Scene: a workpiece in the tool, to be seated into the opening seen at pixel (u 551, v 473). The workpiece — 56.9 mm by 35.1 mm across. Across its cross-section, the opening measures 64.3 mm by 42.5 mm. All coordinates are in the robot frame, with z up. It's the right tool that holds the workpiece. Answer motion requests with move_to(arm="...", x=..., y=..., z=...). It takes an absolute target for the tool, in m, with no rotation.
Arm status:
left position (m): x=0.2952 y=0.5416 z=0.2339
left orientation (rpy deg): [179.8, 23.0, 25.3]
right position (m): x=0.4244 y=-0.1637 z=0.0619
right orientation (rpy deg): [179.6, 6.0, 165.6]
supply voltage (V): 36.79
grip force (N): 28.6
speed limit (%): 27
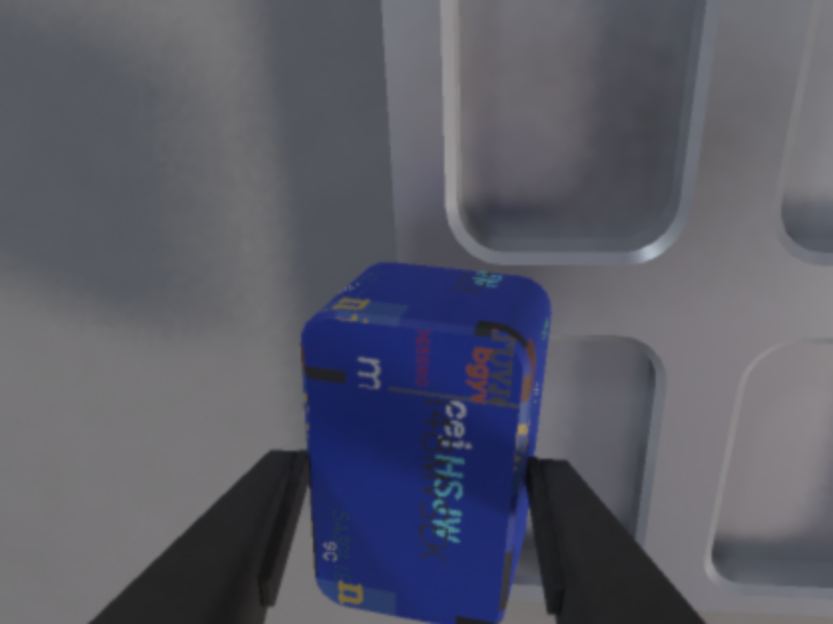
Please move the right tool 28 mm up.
move_to(arm="right", x=0.4244, y=-0.1637, z=0.0899)
